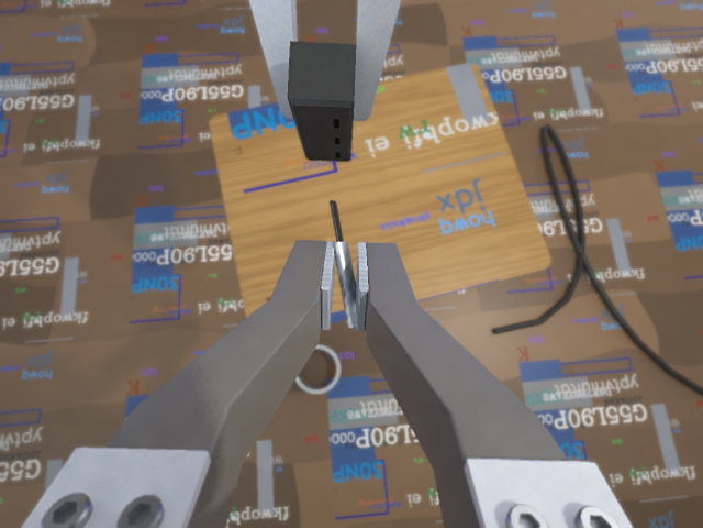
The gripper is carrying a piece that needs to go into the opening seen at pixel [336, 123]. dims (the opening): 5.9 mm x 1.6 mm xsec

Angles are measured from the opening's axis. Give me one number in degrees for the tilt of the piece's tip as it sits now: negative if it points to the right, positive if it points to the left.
+12.5°
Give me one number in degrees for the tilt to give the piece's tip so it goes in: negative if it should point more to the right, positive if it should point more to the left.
-12.5°
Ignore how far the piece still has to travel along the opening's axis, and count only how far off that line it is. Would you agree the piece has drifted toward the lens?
No
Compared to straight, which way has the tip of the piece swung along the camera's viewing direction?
Toward the camera
